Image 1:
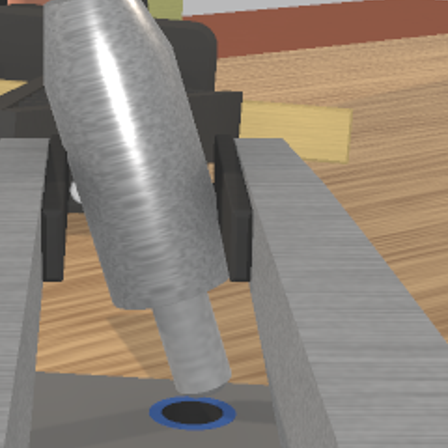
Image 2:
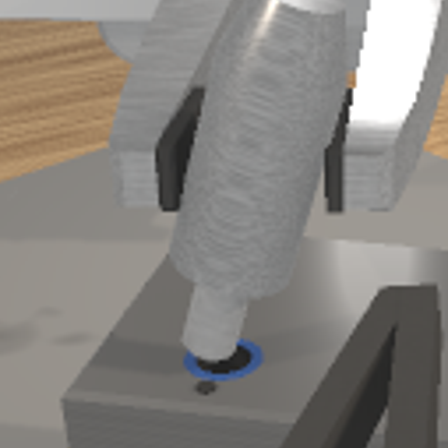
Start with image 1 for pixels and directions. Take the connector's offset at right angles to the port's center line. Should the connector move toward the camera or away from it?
toward
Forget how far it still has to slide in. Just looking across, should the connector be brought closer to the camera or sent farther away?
closer
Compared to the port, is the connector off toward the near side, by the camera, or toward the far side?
Toward the far side, 1 mm.
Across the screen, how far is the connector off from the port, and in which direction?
1 mm to the right
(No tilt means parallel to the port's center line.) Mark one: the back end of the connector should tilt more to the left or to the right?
right
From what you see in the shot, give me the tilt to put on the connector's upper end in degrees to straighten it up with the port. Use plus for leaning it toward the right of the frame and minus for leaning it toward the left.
17°
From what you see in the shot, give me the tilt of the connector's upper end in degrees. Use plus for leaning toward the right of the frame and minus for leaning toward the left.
-17°
